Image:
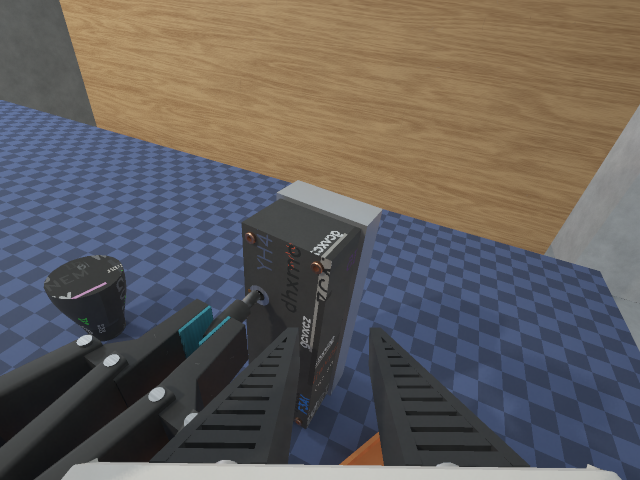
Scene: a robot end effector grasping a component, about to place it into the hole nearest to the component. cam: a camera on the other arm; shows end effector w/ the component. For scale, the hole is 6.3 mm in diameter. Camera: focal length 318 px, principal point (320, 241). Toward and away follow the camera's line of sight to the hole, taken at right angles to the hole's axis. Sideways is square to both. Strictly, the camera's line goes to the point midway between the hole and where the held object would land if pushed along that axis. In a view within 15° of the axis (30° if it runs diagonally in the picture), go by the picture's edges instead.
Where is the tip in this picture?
(256, 293)
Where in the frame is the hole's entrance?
(259, 295)
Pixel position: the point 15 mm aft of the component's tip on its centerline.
(236, 313)
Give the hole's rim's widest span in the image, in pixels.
13 px
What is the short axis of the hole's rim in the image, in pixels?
7 px
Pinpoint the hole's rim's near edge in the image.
(262, 292)
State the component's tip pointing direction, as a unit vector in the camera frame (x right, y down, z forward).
[0.46, -0.47, 0.75]
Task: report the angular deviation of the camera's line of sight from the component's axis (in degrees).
55.8°
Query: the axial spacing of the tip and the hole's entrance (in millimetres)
2 mm
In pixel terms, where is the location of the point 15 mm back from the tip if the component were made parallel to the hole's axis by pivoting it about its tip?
(235, 313)
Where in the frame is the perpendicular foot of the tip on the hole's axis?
(256, 297)
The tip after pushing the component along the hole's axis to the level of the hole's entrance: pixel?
(259, 291)
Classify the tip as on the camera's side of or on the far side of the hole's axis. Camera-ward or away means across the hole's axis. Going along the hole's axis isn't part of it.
camera's side
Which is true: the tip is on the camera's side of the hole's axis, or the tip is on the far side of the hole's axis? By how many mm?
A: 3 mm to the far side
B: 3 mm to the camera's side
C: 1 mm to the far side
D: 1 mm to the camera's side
B
